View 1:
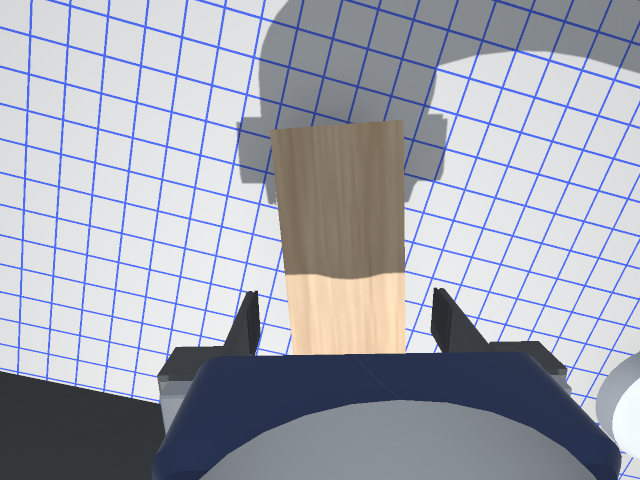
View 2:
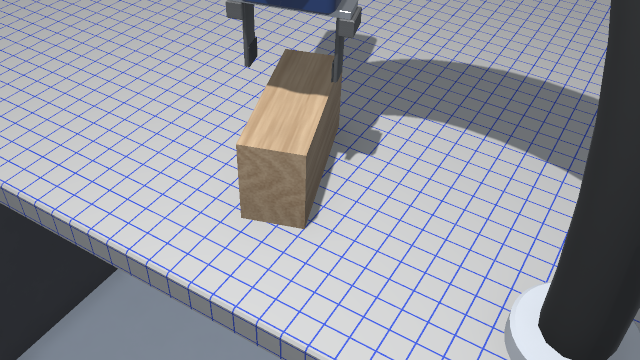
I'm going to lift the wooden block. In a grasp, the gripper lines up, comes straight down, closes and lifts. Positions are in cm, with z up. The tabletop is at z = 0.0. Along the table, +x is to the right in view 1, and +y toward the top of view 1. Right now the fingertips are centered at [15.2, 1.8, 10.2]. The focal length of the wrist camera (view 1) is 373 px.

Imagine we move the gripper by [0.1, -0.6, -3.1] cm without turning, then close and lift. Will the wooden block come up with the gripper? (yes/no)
yes
